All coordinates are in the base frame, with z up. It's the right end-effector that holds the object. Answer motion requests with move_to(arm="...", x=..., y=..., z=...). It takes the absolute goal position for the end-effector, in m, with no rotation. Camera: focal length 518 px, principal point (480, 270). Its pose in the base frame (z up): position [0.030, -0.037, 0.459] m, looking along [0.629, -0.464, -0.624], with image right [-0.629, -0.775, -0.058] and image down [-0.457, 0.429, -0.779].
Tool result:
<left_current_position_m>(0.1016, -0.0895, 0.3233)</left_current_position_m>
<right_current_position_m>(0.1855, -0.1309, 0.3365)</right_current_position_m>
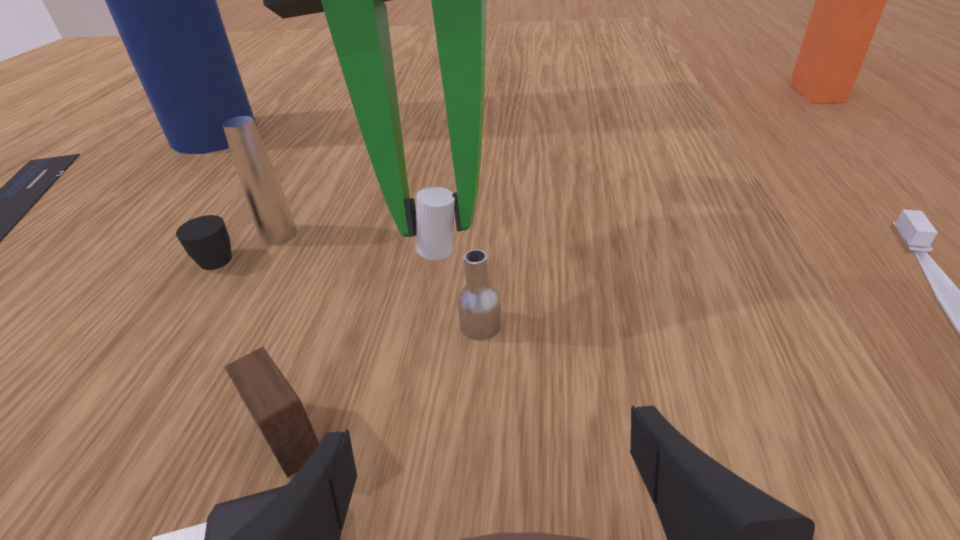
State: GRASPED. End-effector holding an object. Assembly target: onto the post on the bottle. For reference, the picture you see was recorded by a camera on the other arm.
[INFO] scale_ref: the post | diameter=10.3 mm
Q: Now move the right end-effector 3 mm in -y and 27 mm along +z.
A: move_to(arm="right", x=0.1855, y=-0.1339, z=0.3635)
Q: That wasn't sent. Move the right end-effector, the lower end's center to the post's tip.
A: move_to(arm="right", x=0.1724, y=-0.1431, z=0.3335)
